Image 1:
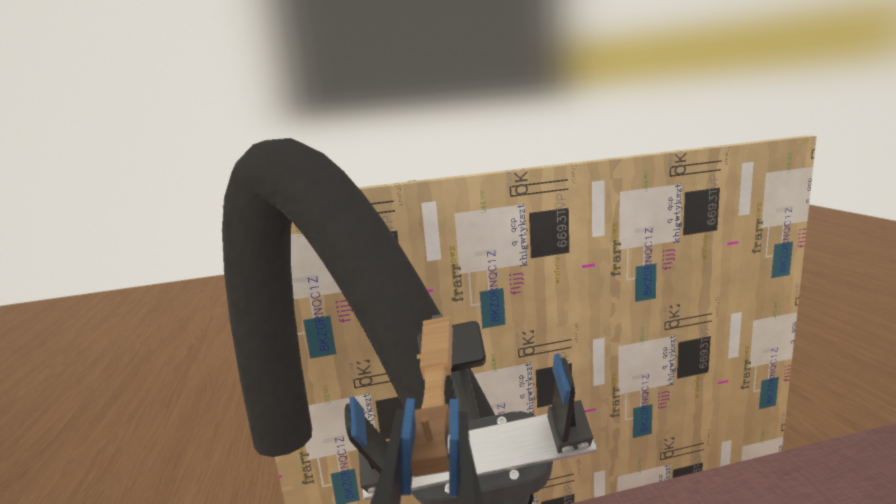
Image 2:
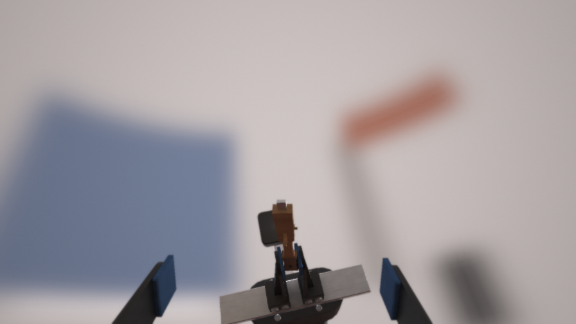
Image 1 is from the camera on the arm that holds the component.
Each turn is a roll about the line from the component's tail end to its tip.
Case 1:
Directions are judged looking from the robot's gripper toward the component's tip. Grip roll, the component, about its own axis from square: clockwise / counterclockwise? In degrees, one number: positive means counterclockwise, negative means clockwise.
13
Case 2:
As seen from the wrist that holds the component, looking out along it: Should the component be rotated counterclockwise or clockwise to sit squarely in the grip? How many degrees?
Clockwise, 13 degrees
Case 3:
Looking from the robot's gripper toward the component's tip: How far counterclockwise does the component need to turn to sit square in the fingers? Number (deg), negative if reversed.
-13
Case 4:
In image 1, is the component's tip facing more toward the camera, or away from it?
Away
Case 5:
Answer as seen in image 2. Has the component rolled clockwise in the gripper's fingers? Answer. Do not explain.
Yes
